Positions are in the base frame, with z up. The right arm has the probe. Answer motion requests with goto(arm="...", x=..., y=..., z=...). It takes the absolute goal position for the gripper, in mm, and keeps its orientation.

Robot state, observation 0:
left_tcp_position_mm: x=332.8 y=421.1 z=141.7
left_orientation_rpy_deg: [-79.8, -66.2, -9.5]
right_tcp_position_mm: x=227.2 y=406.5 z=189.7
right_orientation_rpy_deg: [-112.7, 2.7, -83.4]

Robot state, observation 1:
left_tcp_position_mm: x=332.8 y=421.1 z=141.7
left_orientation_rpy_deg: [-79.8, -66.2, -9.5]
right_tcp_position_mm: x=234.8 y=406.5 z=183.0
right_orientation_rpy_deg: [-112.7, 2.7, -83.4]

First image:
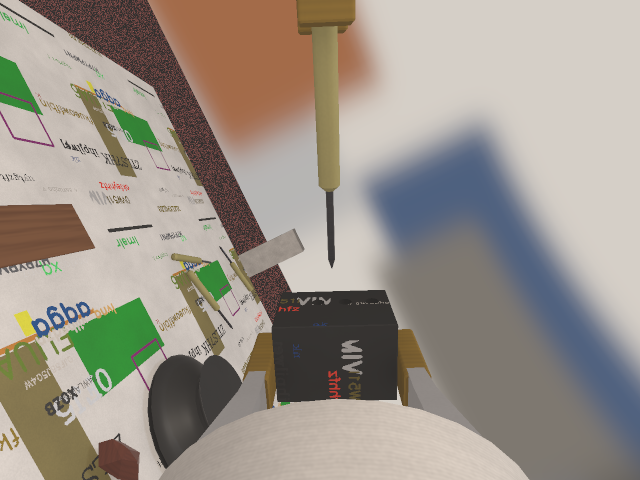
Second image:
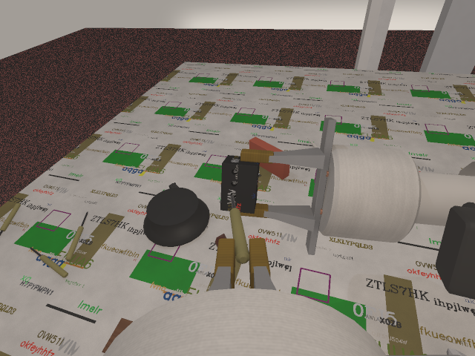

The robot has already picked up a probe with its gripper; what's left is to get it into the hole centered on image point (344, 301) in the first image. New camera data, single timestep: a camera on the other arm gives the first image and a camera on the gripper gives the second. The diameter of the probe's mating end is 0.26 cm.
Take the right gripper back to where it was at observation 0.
goto(arm="right", x=227.2, y=406.5, z=189.7)
